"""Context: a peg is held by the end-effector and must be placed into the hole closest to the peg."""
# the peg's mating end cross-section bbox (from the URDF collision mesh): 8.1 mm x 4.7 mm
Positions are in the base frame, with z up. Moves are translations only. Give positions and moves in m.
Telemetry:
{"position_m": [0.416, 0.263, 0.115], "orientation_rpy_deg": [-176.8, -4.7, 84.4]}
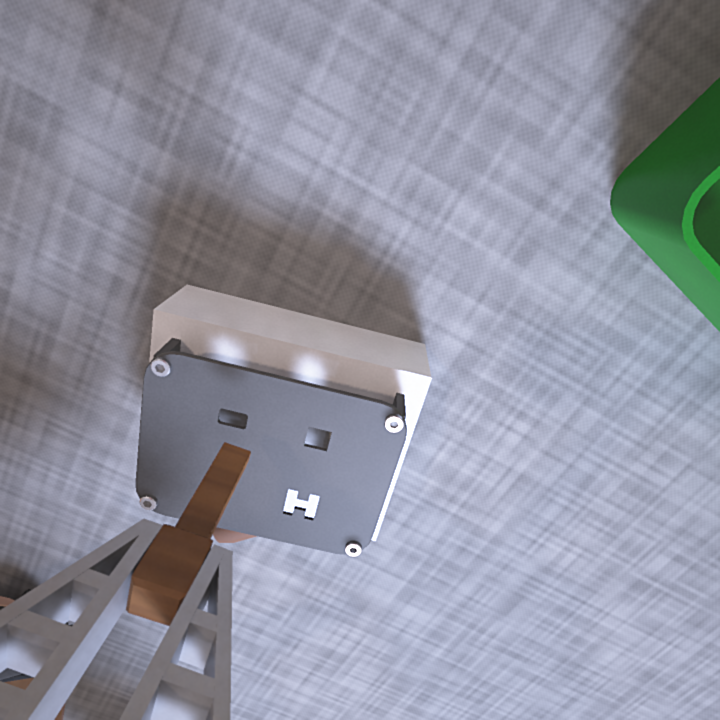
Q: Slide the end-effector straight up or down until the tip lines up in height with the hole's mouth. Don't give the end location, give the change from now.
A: [0.000, 0.000, -0.017]
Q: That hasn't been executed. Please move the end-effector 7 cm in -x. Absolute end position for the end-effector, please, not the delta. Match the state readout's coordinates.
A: [0.346, 0.263, 0.115]
